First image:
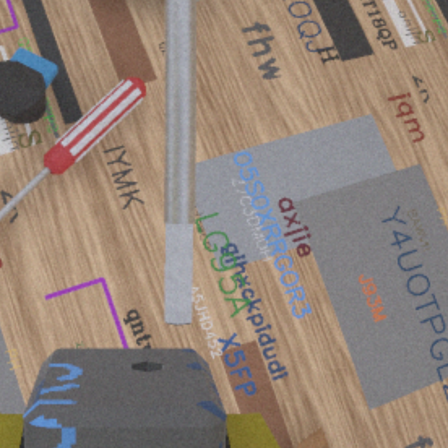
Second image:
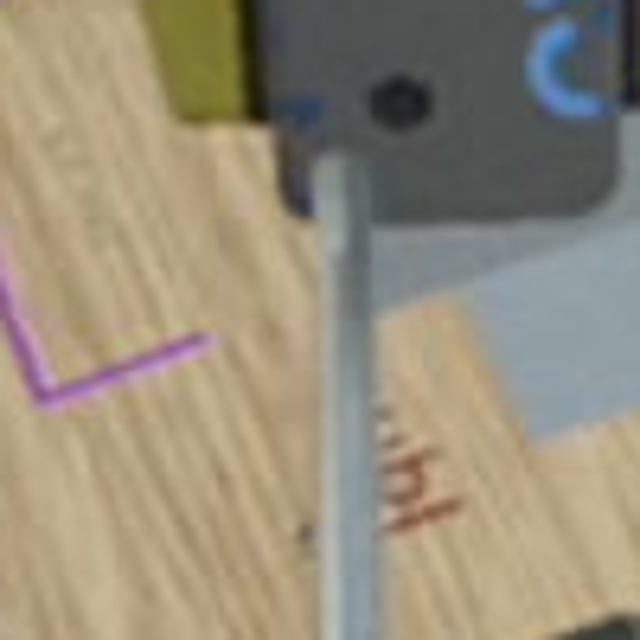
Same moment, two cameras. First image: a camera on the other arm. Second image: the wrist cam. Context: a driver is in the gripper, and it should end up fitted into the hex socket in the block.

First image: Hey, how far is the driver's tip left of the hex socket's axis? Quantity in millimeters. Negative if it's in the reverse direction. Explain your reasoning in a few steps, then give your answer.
Tip at (178, 322), hex socket at (147, 366)
Gap along the axis ≈ 4.1 mm
Pushed straight in, it lands at (177, 362)
Its miss has a component of 30.1 px right
Scale that way ≈ 9.99 px/mm
Offset = 30.1 / 9.99 = 3.0 mm
Answer: -3.0

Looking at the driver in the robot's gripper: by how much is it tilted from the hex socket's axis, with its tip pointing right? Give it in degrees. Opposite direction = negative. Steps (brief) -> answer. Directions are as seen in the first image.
Tip at (178, 322)
20 mm back along its center line: (180, 119)
If it were straight, that would be at (180, 119)
The difference has a component of 0.0 px right
At about 10.38 px/mm, that's 0.0 / 10.38 = 0.0 mm
Its back end leans asin(0.0 / 20) = 0° that way
Answer: 0

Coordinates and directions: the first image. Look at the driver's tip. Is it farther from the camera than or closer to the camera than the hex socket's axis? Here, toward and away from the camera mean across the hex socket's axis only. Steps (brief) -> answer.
The first image: tip at (178, 322), hex socket at (147, 366)
The second image: tip at (341, 172), hex socket at (400, 104)
Let g be the gap along the axis, d the offset away from the first image's camera, and s the offset to the right in the first image
s ≈ 3.0 mm
In the first image it looks 4.4 mm out along the axis: 0.96 g + 0.29 d - 0.01 s = 4.4
In the second image it looks 3.4 mm out along the axis: 0.49 g + 0.87 d - 0.04 s = 3.4
Solving: g = 4.1 mm, d = 1.7 mm
Answer: farther
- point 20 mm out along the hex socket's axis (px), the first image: (148, 162)
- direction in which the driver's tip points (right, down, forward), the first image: [0.00, 0.98, 0.20]
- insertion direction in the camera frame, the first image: [0.00, 0.98, 0.20]
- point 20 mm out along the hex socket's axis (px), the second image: (410, 317)
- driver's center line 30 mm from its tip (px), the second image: (345, 534)
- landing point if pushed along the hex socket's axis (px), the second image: (340, 132)
